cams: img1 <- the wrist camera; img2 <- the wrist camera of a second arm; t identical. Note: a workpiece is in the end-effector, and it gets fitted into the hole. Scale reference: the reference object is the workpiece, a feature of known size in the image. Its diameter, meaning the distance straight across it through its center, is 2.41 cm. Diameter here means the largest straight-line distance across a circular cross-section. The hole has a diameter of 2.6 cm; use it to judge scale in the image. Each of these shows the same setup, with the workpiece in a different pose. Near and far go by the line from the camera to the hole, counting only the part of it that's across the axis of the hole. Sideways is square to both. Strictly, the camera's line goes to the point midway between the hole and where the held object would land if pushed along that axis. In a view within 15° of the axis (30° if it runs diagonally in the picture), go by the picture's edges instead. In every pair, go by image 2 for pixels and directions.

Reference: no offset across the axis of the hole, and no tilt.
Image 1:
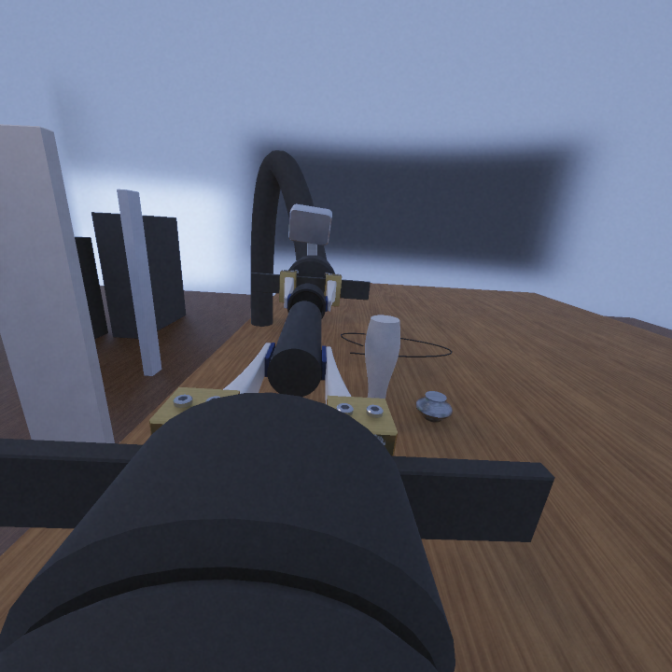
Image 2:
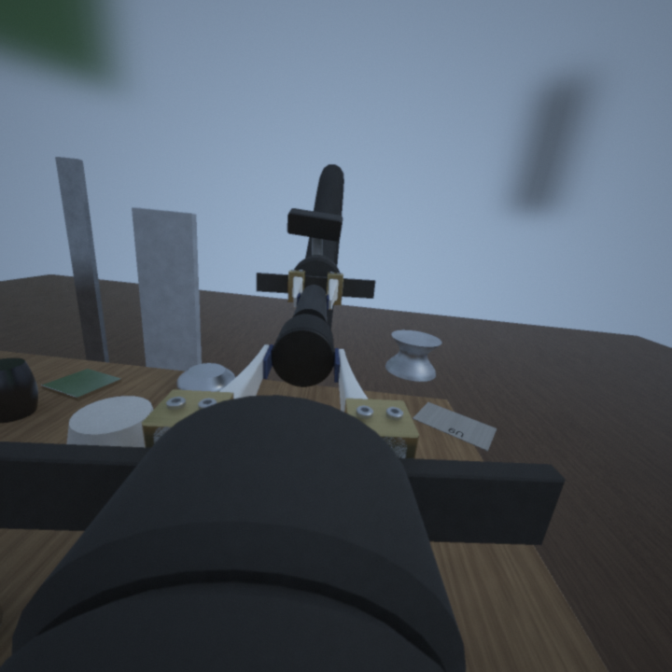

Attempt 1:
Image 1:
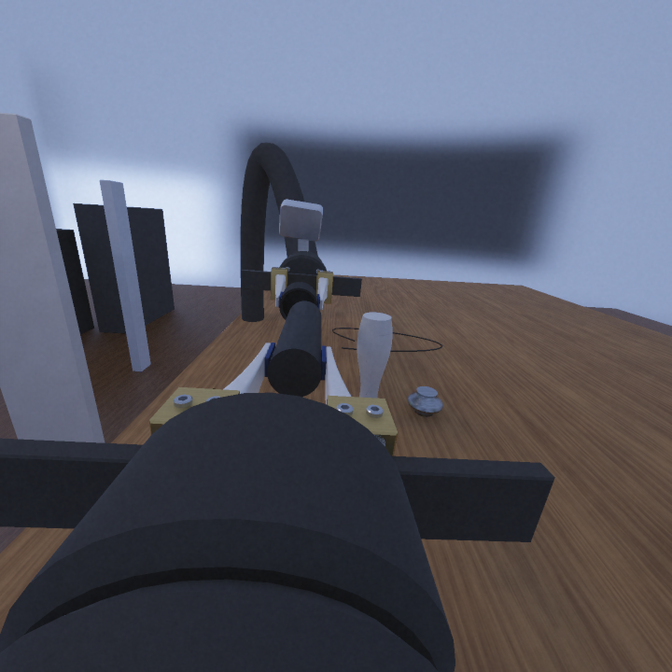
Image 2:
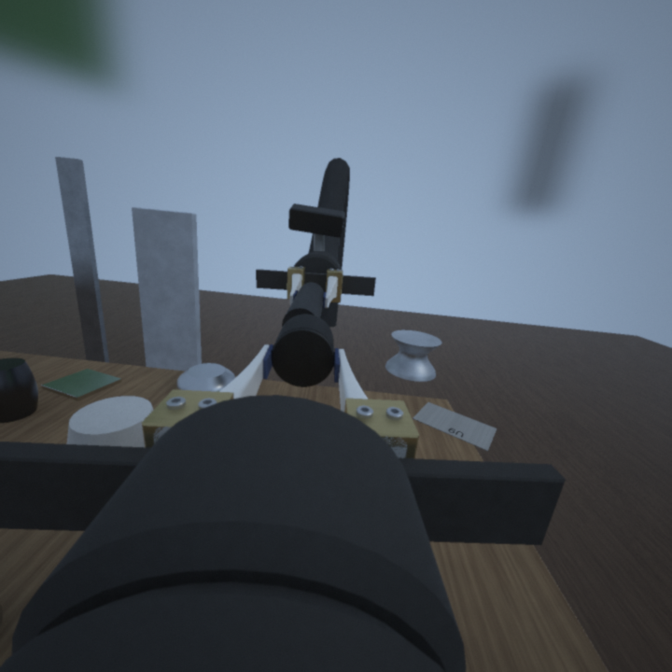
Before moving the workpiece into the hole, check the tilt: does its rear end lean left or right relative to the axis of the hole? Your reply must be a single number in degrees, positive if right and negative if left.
2
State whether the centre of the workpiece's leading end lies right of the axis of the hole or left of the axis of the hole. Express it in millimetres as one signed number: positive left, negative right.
5.4
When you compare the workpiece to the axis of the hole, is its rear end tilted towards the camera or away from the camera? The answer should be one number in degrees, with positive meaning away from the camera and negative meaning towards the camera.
-2
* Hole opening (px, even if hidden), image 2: (306, 340)
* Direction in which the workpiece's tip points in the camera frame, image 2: [-0.01, 0.33, -0.95]

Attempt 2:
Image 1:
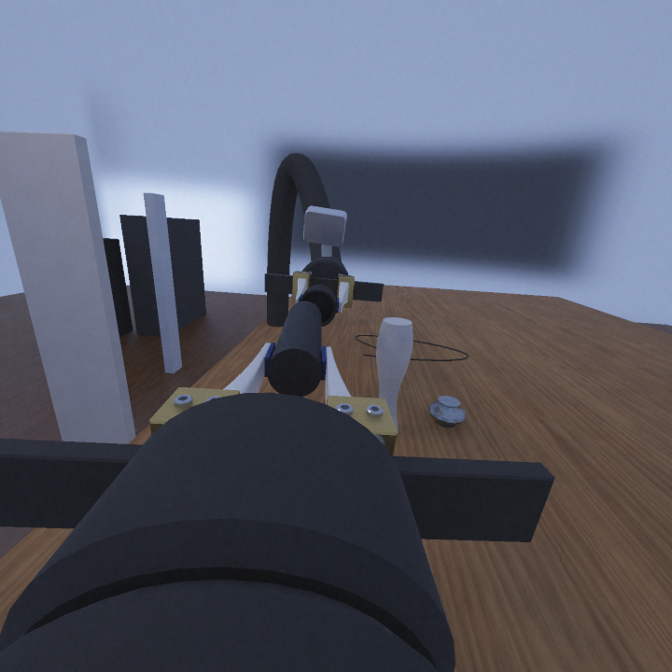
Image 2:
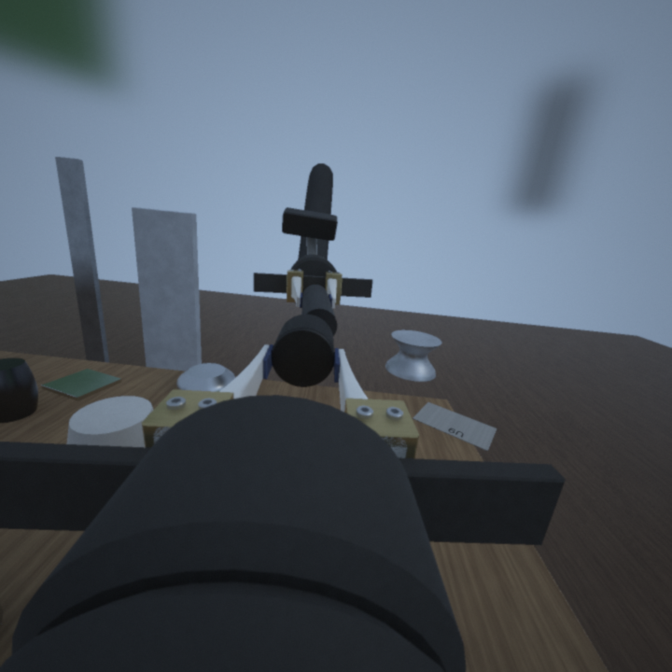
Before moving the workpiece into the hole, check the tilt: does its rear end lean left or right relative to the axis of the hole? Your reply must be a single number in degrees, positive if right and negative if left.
-3
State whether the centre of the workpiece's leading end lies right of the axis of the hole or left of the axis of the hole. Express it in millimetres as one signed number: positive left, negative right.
-6.8
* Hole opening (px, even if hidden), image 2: (306, 340)
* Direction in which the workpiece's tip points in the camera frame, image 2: [0.08, 0.31, -0.95]

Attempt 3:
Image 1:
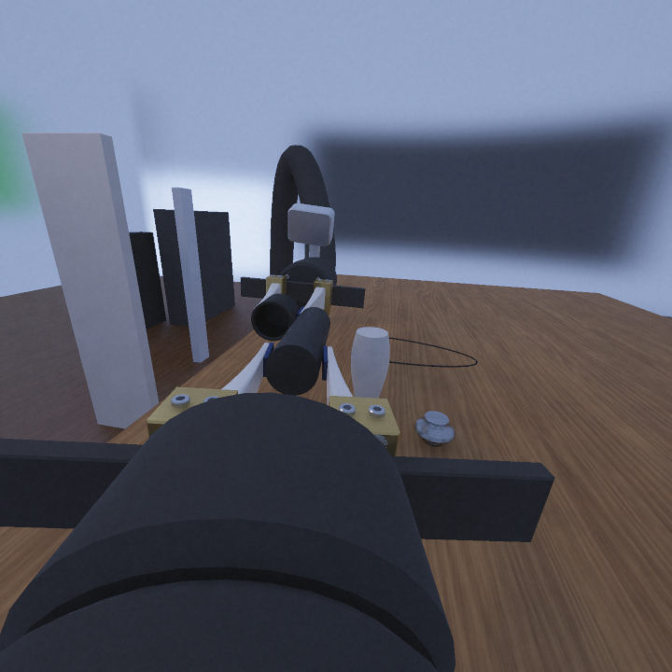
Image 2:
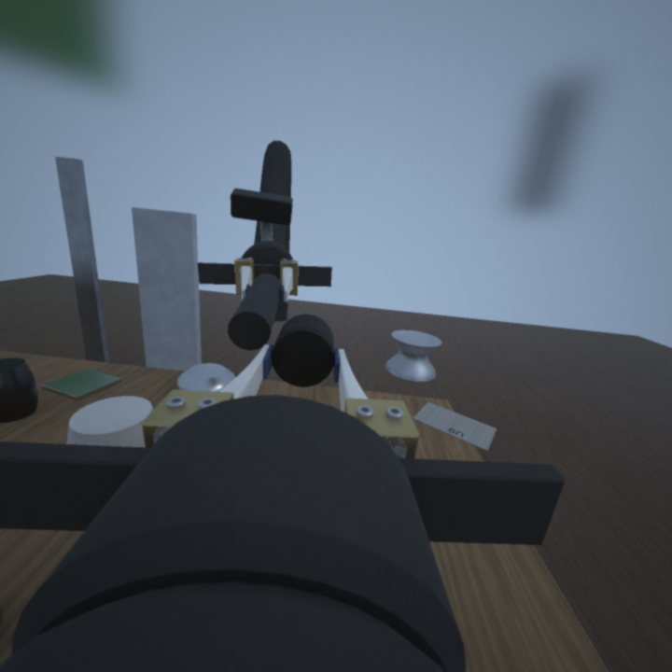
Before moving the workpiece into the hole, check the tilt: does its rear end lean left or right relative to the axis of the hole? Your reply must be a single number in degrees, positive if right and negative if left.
-6
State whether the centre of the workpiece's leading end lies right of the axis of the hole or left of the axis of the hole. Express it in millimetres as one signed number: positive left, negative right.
31.4
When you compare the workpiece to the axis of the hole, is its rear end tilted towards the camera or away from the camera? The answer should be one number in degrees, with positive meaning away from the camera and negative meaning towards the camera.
-4
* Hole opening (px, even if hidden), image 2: (306, 340)
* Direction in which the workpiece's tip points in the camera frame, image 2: [0.08, 0.40, -0.91]

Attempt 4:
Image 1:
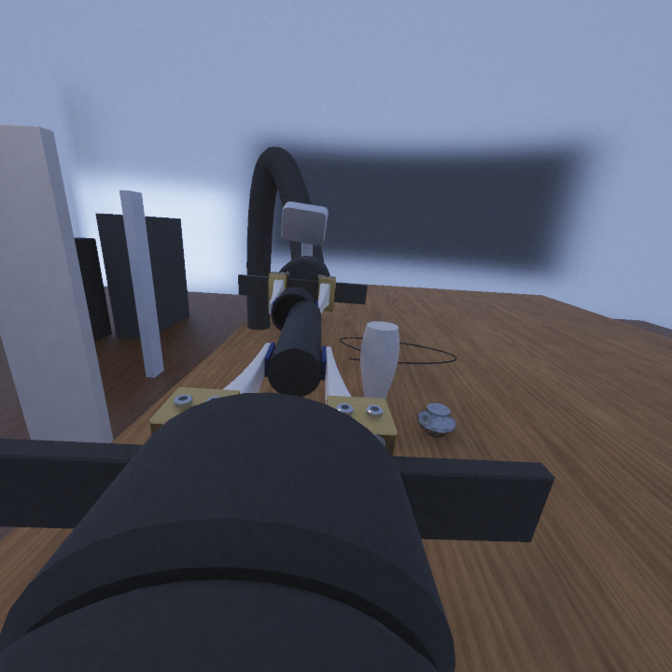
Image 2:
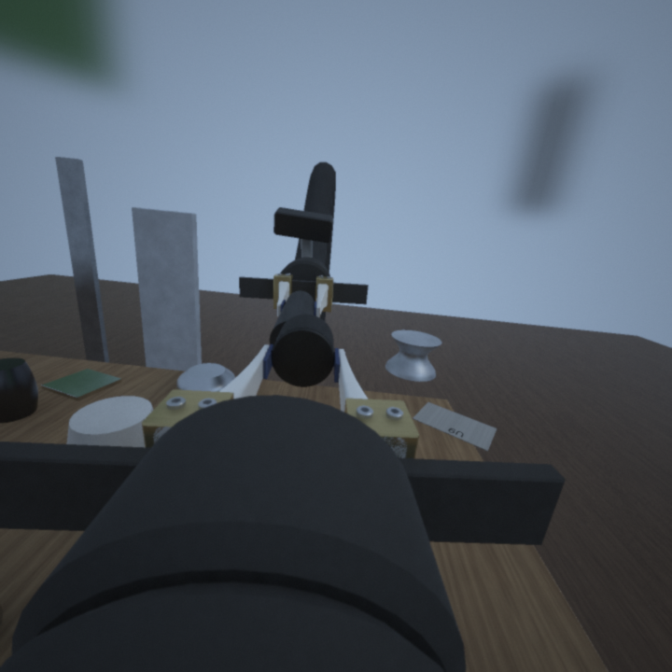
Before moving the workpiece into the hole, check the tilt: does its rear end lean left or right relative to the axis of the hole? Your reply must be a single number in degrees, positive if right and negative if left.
-1
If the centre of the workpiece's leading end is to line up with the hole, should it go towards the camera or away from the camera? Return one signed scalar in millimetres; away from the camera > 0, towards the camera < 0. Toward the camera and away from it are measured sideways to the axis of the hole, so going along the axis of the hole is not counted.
-2.8
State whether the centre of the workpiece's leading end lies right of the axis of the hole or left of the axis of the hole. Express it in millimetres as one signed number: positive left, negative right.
8.7
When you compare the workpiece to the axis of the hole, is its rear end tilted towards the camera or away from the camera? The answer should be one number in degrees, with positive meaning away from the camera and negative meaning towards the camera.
0
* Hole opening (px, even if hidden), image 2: (306, 340)
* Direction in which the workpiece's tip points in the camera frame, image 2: [0.04, 0.31, -0.95]

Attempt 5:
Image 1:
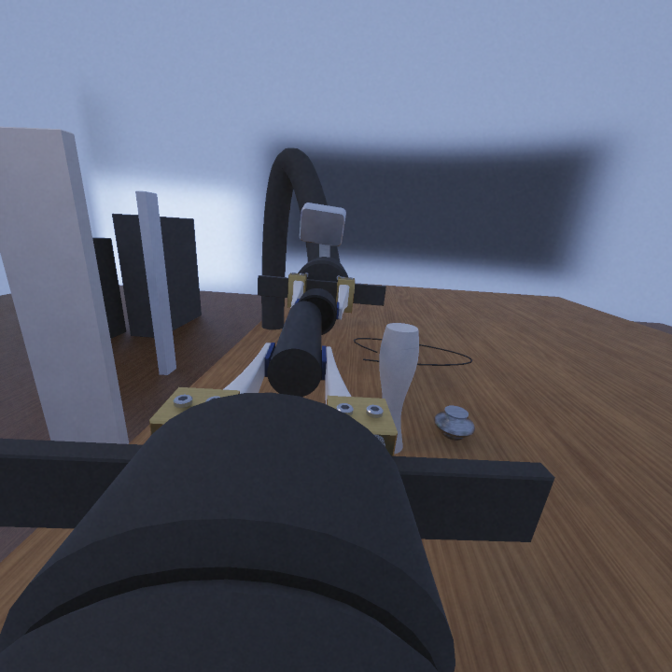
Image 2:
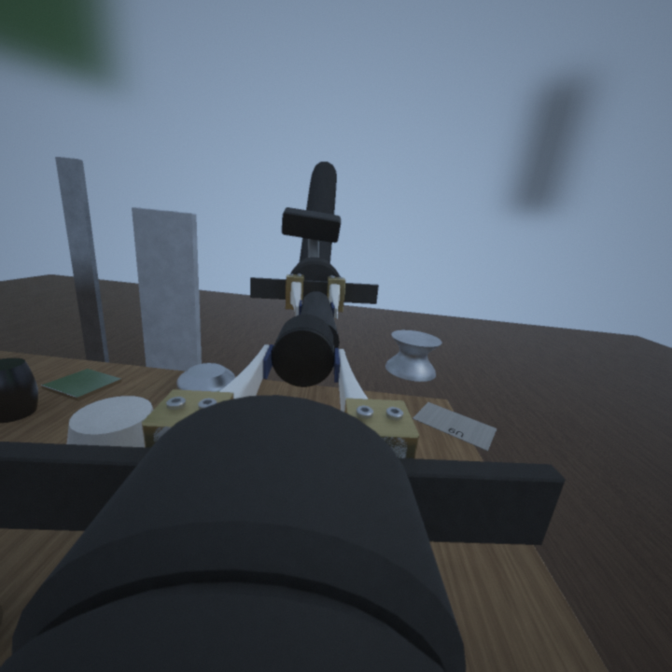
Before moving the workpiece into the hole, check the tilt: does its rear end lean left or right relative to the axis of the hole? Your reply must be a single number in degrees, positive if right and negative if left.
-3
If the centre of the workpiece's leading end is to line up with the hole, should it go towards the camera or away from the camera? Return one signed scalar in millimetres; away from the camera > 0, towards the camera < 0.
-0.7
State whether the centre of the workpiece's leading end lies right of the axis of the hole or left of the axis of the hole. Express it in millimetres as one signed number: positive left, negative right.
-7.3
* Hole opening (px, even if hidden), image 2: (306, 340)
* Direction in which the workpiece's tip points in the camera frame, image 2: [0.07, 0.31, -0.95]
